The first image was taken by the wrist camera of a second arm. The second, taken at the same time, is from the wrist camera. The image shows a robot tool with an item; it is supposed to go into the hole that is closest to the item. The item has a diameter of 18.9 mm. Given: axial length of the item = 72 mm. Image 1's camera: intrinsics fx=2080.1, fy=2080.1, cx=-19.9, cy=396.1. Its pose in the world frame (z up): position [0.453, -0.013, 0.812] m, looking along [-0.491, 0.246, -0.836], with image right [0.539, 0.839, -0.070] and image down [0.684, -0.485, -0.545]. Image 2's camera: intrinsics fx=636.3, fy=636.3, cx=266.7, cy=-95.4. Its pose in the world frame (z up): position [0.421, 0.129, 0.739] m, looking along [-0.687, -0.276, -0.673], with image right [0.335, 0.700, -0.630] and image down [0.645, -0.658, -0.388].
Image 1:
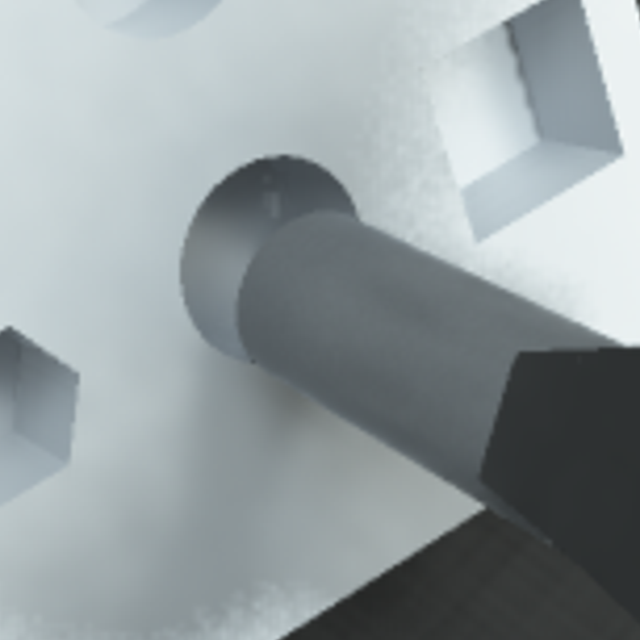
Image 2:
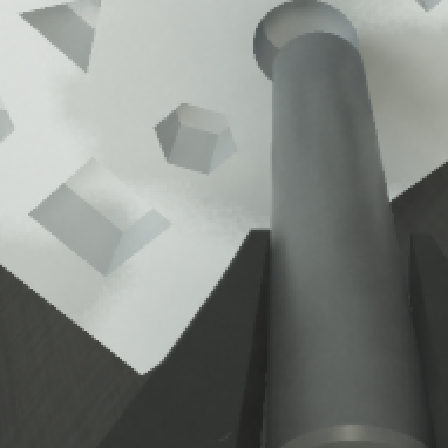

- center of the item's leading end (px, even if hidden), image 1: [307, 294]
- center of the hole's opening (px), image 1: [273, 260]
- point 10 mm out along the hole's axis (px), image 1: [323, 278]
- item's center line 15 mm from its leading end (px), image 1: [389, 338]
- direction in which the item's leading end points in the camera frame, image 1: [-0.43, -0.34, 0.84]
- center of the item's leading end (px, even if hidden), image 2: [317, 67]
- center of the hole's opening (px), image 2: [305, 47]
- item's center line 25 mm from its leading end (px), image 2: [325, 157]
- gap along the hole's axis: 4.2 mm
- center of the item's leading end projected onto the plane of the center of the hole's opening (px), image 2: [318, 57]
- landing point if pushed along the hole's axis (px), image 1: [286, 286]

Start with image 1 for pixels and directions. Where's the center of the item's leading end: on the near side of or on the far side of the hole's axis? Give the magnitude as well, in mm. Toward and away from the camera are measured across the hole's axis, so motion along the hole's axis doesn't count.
2.7 mm to the far side

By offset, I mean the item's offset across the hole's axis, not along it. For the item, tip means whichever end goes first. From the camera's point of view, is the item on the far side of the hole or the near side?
The far side

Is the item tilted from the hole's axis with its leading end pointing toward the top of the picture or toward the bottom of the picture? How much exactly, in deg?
5° up

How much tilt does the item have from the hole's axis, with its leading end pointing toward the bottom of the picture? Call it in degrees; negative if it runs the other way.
-5

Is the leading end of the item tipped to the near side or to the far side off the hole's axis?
near side

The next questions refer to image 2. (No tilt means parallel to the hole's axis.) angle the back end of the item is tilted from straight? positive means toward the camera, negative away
-5°

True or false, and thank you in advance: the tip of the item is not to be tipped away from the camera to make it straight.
False

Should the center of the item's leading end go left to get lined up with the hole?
yes
